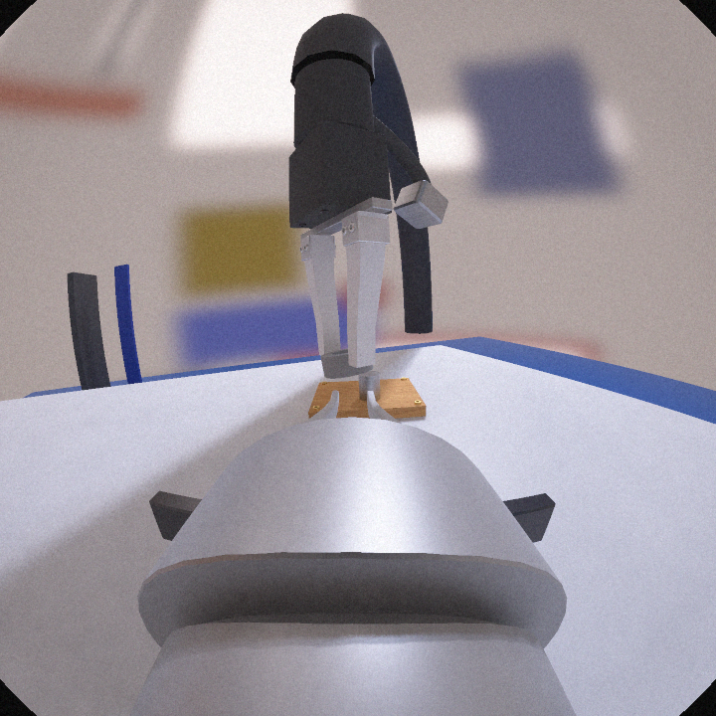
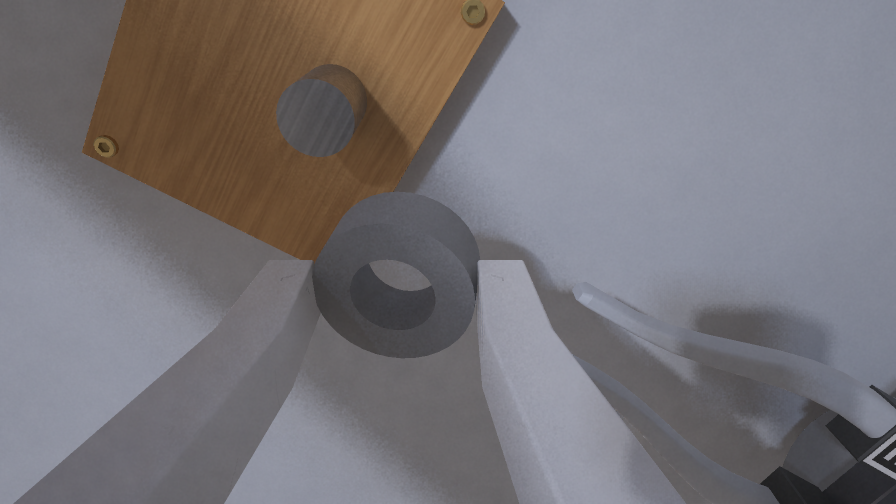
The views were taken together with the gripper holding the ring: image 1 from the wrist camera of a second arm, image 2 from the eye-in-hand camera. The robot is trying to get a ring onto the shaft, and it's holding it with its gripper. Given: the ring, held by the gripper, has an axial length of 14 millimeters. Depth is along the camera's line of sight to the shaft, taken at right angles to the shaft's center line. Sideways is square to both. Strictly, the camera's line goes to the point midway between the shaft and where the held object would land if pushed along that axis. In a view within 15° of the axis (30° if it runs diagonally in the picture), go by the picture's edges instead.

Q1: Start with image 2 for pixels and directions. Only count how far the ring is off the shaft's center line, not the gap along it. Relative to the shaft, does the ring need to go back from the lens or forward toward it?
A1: Forward toward the lens, 19 mm.
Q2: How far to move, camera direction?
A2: 19 mm toward the camera.
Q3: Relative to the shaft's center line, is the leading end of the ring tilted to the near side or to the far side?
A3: Near side
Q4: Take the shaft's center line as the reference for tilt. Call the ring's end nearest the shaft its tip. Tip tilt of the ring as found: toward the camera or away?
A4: As found, the tip is tilted 7° toward the camera.
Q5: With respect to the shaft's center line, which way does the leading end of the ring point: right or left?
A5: Right
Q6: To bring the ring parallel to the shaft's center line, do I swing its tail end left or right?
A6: Right
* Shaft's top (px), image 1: (369, 373)
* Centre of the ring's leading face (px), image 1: (348, 372)
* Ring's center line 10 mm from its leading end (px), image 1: (346, 357)
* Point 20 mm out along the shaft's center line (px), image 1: (368, 348)
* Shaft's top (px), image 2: (315, 119)
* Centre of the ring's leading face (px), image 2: (405, 258)
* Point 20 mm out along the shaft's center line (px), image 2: (291, 145)
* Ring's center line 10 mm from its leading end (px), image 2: (396, 284)
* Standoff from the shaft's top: 10 mm
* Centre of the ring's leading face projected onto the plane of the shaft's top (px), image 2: (408, 238)
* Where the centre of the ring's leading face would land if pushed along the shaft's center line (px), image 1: (349, 386)
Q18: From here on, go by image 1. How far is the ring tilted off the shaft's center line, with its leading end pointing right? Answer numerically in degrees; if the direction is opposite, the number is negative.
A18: 8
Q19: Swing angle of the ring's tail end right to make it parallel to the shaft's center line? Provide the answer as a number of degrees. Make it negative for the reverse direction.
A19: 8
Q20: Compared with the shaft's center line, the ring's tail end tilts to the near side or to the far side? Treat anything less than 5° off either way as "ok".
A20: ok
